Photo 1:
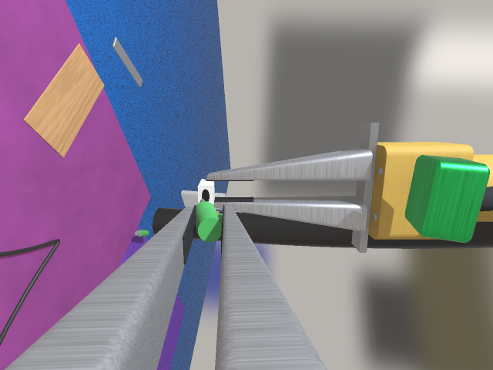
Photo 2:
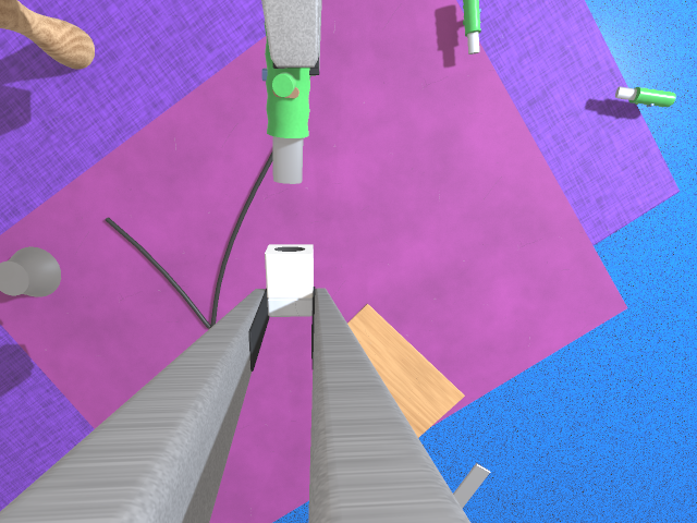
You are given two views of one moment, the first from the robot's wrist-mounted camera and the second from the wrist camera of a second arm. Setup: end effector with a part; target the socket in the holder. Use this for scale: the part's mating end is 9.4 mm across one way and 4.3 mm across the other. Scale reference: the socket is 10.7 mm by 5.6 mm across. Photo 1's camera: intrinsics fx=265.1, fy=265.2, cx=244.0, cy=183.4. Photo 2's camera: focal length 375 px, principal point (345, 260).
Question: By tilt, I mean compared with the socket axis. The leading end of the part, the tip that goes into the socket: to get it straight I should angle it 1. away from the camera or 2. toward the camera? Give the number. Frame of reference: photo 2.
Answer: 2
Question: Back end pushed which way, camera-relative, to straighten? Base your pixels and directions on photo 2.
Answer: Away from the camera.
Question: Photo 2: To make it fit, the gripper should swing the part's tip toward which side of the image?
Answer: Right
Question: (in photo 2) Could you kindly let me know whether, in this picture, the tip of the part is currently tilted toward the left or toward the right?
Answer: The tip is tilted toward the left.
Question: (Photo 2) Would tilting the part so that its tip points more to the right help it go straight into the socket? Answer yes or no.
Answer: yes
